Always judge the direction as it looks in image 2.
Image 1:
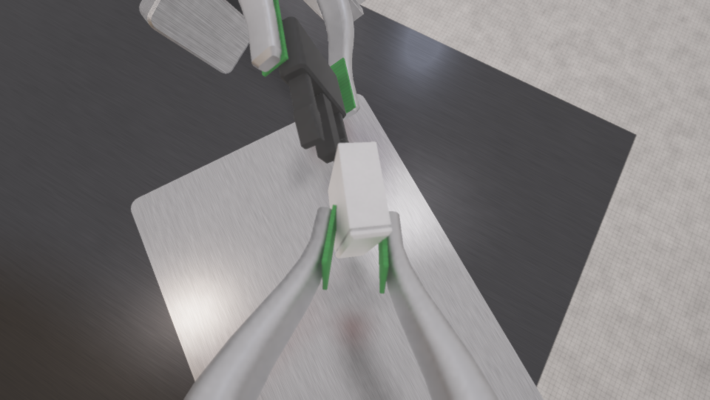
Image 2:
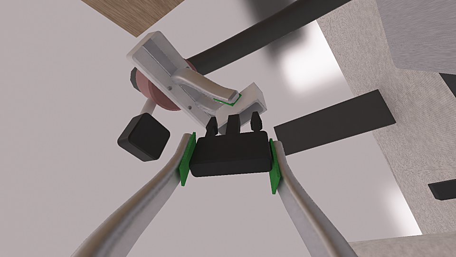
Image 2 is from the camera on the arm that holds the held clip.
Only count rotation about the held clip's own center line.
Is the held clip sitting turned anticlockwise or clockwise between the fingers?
anticlockwise
